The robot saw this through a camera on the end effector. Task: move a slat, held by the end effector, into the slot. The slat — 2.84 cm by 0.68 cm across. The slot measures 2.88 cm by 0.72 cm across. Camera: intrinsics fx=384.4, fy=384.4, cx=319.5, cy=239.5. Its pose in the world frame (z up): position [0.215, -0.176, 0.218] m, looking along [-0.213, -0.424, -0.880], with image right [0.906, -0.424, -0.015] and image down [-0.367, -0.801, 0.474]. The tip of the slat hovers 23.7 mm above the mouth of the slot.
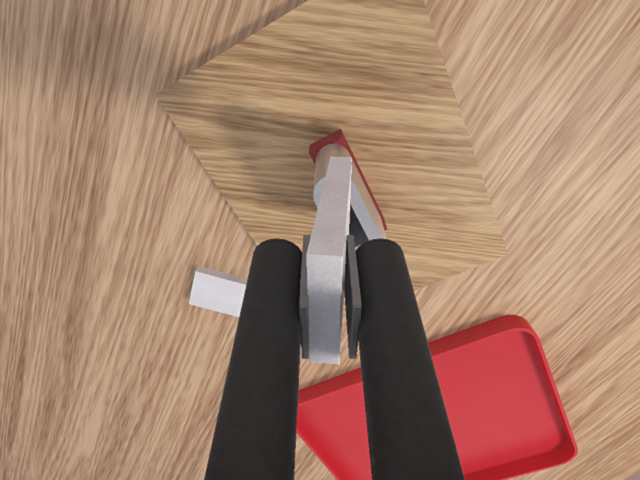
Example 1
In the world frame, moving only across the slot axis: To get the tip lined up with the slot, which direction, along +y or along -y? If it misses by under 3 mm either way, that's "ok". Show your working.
Move right ≈ 2.0 mm, along [0.95, -0.31, 0.00]
Move to the far side ≈ 18.7 mm, along [-0.31, -0.95, 0.00]
y: 2.0 × -0.31 + 18.7 × -0.95 = -18.4 mm
=> -y
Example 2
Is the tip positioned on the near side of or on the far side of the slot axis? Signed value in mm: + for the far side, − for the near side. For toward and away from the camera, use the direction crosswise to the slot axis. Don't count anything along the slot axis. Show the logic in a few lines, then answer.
Tip at (340, 197), slot at (347, 217)
Gap along the axis ≈ 23.7 mm
Pushed straight in, it lands at (338, 174)
Its miss has a component of 43.2 px to the near side
Scale that way ≈ 2.31 px/mm
Offset = 43.2 / 2.31 = 18.7 mm
=> -18.7
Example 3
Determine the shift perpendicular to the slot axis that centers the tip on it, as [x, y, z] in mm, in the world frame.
[-3.9, -18.4, 0.0]
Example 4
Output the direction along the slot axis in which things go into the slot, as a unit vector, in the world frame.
[0.00, 0.00, -1.00]
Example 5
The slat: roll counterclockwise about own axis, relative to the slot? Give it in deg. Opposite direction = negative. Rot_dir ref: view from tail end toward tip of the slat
-27
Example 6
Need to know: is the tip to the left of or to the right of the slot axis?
left
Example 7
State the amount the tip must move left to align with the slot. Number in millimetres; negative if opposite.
-2.0
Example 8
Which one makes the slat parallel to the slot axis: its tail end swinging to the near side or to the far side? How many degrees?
near side, 1°
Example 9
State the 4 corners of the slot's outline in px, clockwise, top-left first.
(324, 192), (340, 184), (369, 241), (354, 247)
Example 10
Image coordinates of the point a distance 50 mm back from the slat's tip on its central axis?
(328, 286)
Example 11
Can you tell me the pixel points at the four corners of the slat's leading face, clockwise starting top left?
(330, 156), (351, 157), (348, 234), (329, 233)
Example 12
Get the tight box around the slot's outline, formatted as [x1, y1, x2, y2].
[324, 184, 369, 247]
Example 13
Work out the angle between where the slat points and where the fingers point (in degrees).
10°
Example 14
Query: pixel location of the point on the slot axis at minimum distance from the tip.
(350, 245)
